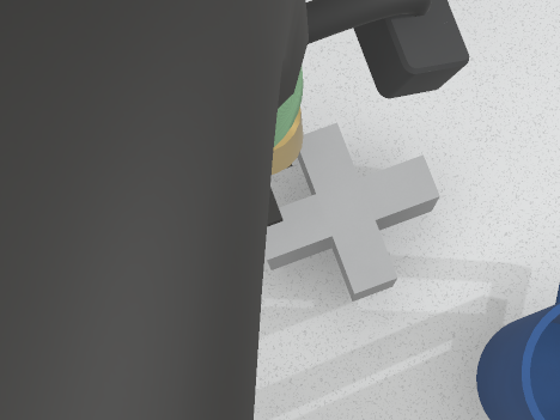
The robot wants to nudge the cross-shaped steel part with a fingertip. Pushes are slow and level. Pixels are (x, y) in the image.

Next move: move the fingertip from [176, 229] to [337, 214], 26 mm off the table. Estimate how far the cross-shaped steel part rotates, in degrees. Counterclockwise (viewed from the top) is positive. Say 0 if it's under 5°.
0
